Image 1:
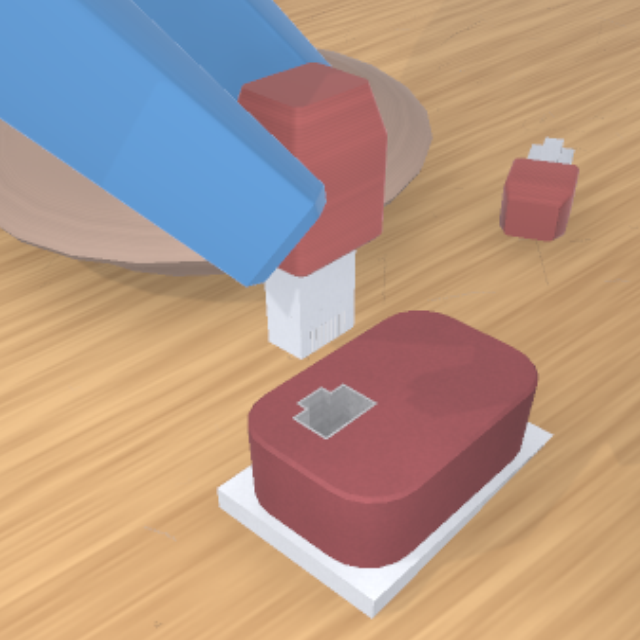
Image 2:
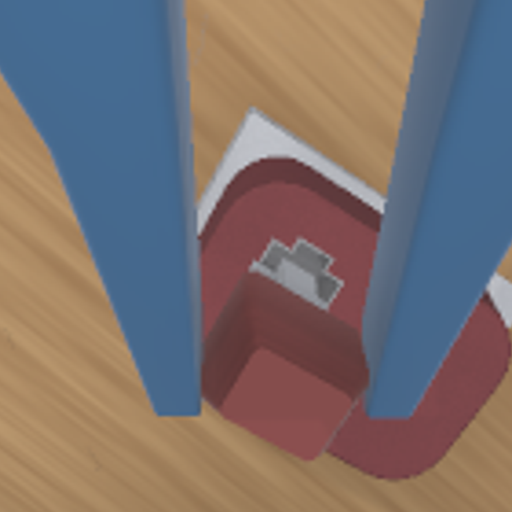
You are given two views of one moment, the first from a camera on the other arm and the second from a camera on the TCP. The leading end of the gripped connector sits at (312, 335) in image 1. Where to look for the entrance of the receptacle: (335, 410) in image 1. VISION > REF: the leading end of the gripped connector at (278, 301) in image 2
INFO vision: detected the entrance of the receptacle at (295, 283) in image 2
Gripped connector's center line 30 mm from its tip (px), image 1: (307, 122)
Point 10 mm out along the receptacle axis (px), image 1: (335, 362)
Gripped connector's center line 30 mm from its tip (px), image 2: (284, 391)
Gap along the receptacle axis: 16.5 mm
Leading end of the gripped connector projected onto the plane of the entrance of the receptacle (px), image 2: (275, 263)
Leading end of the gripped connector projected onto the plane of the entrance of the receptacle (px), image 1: (314, 419)

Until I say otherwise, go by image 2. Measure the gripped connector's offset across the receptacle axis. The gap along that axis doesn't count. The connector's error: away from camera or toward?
Toward the camera.

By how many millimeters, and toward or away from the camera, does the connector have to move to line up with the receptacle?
3.4 mm away from the camera.

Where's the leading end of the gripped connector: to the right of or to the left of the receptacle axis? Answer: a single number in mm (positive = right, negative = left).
-2.7

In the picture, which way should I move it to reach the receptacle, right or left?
right

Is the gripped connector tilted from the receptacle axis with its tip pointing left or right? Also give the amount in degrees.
0 degrees

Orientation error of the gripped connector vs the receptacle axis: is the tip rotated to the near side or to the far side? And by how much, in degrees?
0 degrees
